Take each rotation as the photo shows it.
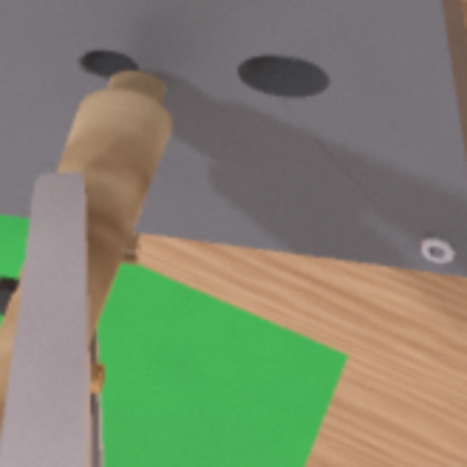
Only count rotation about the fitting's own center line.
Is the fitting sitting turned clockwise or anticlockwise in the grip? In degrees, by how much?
0°

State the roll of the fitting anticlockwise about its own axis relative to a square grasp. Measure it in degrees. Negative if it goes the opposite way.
0
